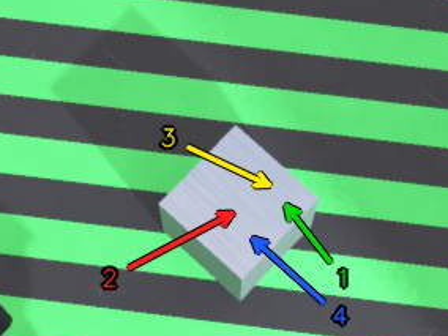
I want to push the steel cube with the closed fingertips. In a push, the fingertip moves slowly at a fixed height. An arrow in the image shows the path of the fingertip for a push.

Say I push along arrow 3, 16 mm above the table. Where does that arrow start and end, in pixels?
From (188, 147) to (268, 185)

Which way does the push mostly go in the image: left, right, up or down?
right

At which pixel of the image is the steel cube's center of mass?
(237, 215)

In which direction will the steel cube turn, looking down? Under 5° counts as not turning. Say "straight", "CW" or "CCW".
CW
